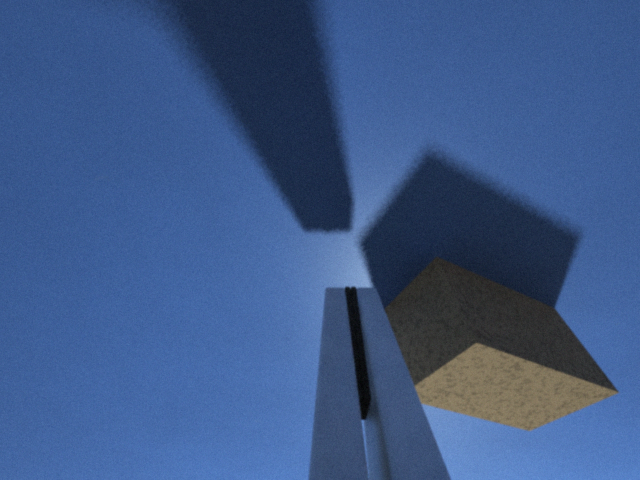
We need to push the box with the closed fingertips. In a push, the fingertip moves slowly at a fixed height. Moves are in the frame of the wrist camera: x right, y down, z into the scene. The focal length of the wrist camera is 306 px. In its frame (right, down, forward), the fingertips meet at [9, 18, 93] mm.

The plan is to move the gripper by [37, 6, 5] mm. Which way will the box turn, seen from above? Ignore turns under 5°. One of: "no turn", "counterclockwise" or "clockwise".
clockwise
